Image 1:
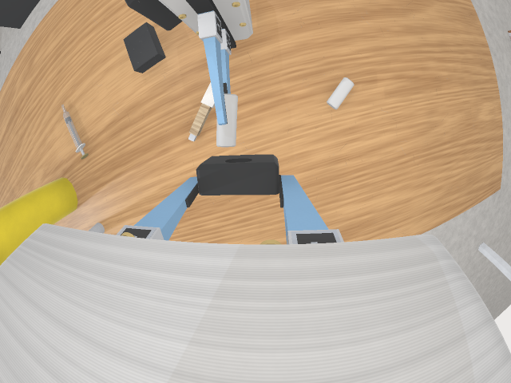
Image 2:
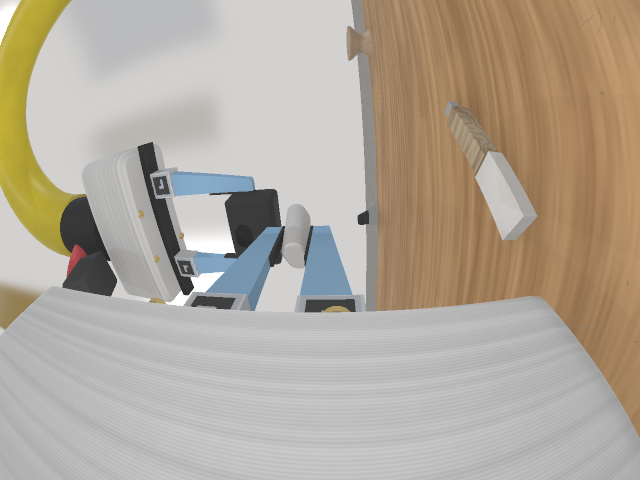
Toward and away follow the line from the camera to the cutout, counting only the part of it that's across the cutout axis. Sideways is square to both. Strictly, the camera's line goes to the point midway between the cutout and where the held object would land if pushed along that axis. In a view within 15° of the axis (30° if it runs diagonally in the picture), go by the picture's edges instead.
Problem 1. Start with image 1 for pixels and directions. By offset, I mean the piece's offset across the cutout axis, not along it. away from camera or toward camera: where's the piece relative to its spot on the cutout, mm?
away from camera, 34.3 mm
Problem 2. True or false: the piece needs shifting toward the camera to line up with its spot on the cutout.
True
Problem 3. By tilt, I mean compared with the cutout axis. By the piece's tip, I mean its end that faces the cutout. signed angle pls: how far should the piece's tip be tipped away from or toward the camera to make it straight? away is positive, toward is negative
+2°
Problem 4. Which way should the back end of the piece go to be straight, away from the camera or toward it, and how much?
Toward the camera, 2 degrees.
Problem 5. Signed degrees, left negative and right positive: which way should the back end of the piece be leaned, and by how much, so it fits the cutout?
-5°
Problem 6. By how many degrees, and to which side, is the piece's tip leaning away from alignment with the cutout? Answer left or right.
5 degrees, left
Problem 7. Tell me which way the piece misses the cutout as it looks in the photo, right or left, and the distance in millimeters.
Left, 6.9 millimeters
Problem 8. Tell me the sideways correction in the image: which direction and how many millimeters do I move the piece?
Right, 6.9 mm
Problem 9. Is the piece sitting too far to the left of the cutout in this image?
Yes
